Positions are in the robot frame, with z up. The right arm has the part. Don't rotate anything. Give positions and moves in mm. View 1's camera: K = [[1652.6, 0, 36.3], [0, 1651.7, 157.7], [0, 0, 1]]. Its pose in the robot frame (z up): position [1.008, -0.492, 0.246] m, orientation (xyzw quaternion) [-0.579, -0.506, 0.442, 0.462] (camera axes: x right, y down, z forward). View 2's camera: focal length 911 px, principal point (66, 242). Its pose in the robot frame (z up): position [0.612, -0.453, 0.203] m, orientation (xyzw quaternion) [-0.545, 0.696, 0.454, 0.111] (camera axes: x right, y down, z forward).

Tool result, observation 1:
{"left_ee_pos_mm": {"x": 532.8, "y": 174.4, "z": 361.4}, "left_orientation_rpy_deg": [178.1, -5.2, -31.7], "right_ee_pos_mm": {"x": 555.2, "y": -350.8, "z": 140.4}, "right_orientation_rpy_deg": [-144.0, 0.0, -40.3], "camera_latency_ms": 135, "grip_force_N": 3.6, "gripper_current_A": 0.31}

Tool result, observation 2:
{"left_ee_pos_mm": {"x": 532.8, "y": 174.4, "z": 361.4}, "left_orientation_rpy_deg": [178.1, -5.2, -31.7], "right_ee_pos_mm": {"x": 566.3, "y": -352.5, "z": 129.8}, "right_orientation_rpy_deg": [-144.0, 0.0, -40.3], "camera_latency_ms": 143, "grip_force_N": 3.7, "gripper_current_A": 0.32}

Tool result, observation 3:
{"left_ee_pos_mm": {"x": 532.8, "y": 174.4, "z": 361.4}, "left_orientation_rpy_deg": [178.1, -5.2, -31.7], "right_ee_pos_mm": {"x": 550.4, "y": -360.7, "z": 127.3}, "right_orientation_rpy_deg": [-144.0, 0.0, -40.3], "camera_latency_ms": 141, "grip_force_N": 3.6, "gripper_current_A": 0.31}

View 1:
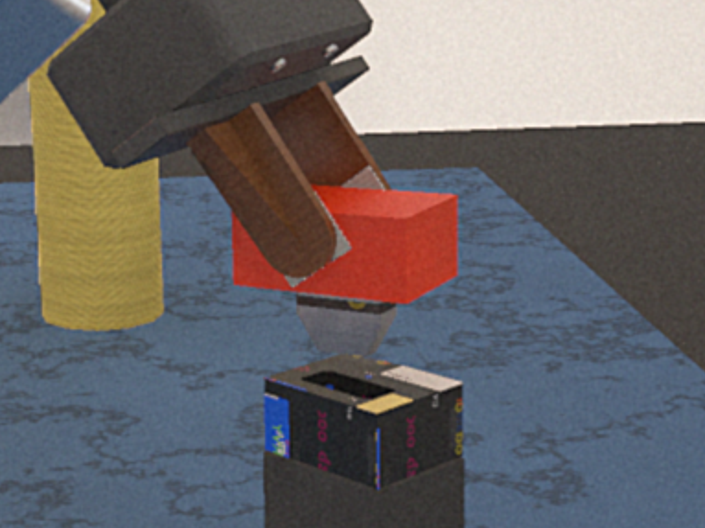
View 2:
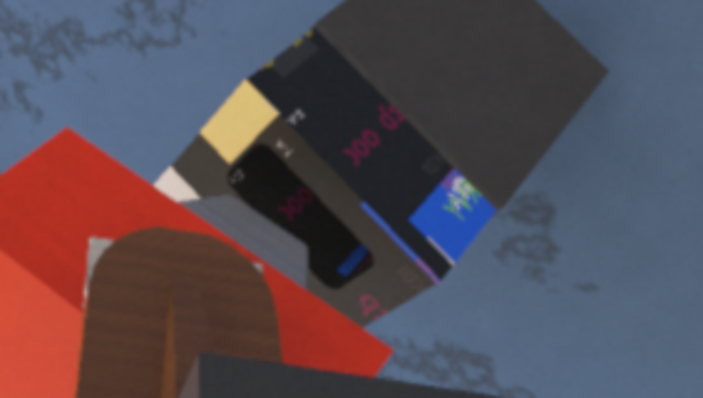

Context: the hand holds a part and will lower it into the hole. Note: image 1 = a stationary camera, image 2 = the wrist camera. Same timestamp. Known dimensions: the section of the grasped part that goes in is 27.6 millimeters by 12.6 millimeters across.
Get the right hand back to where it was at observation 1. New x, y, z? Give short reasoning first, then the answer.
Now at {"x": 550.4, "y": -360.7, "z": 127.3}
Move by {"x": 4.8, "y": 9.9, "z": 13.1}
x: 550.4 + 4.8 = 555.2
y: -360.7 + 9.9 = -350.8
z: 127.3 + 13.1 = 140.4
So: {"x": 555.2, "y": -350.8, "z": 140.4}

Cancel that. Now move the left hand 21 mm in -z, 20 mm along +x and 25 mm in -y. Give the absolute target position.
{"x": 552.8, "y": 149.4, "z": 340.4}
